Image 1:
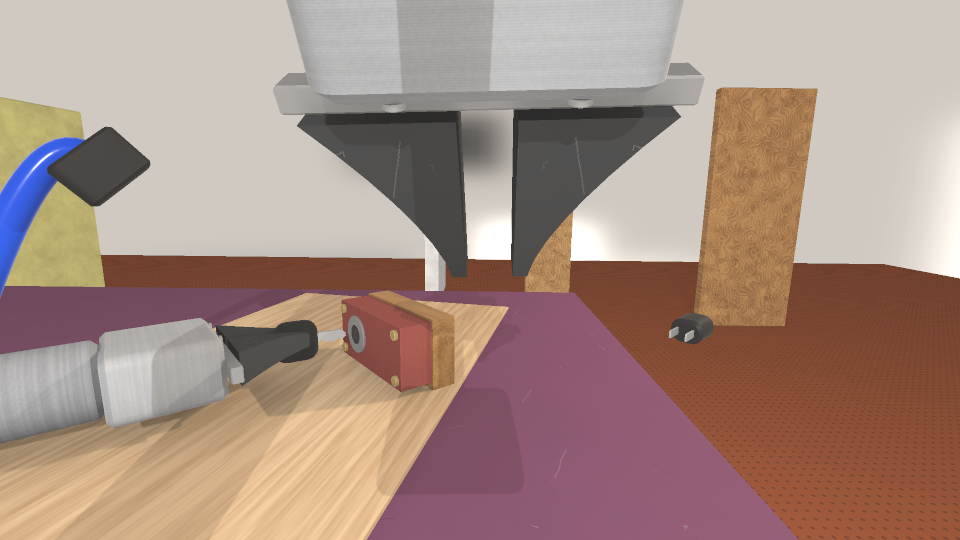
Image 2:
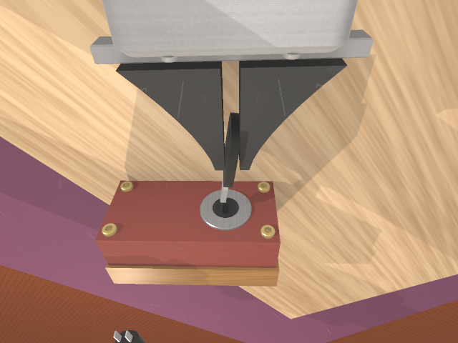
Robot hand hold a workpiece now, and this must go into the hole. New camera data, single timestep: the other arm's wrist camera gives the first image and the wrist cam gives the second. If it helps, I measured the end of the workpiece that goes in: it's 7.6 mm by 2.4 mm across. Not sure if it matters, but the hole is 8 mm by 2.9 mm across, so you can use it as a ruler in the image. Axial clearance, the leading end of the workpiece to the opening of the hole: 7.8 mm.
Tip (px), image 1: [345, 333]
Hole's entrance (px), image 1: [355, 334]
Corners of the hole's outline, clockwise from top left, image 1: [354, 328], [356, 329], [356, 340], [354, 339]
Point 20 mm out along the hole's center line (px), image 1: [327, 340]
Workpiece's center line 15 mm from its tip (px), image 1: [322, 337]
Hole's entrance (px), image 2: [225, 207]
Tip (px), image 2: [222, 200]
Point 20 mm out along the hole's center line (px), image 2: [224, 179]
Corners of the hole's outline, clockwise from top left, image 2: [223, 201], [228, 201], [228, 213], [222, 213]
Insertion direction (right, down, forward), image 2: [0.03, 0.75, 0.66]
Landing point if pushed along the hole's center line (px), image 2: [223, 211]
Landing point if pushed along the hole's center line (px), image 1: [355, 331]
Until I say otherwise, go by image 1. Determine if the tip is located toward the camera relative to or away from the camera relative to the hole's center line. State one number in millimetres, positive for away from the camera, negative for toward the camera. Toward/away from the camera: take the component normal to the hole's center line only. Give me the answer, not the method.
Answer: -2.0
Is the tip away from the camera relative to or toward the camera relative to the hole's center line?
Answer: Toward
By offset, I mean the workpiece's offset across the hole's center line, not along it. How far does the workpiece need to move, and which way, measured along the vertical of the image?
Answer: 1.9 mm toward the bottom
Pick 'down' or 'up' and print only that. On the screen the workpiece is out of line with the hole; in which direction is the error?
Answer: up
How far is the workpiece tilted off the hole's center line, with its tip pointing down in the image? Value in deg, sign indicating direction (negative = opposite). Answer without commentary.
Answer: +3
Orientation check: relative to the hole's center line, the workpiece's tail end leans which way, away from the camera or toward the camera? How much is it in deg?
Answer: Away, 8 degrees
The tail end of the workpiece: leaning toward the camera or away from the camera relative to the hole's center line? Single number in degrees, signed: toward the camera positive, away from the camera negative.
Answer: -8
